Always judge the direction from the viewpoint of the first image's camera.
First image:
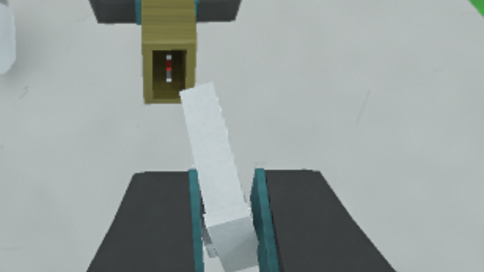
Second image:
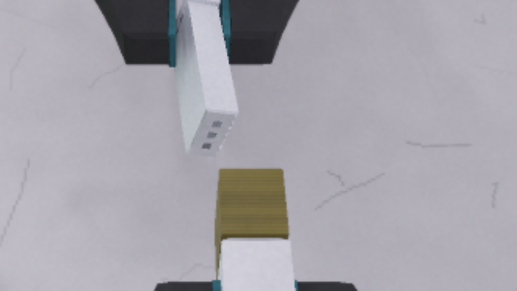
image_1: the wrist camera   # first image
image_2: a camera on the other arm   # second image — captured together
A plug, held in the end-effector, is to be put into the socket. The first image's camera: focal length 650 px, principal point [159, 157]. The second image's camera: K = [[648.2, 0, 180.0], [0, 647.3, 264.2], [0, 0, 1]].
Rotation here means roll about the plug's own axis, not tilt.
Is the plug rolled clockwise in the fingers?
No
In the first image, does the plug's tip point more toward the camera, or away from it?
Away
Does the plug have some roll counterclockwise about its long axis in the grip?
Yes
